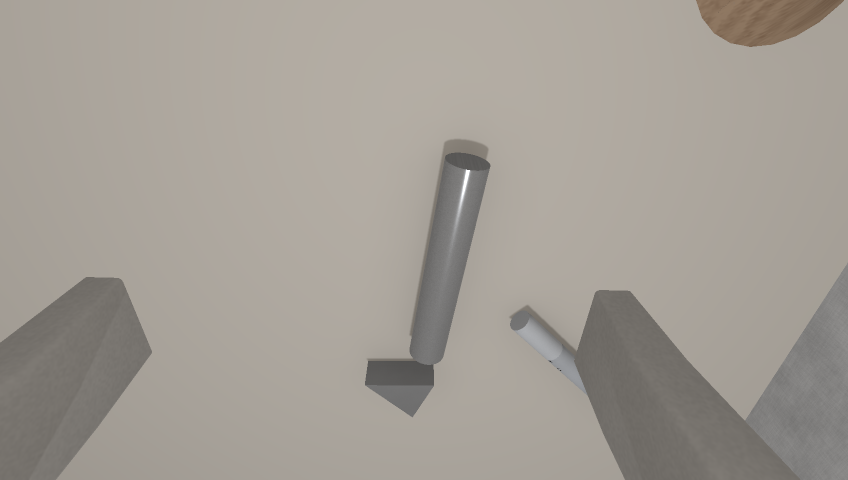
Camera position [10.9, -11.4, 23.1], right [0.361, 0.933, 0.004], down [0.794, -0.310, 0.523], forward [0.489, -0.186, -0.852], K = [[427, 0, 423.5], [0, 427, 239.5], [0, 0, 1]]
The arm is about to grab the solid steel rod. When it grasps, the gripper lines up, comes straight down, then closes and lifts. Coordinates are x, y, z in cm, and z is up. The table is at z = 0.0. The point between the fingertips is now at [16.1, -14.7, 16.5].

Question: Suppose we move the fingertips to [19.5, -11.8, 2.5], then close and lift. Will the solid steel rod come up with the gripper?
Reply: No

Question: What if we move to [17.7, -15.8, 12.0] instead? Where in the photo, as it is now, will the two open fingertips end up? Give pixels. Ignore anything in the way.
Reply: [226, 266] and [513, 273]
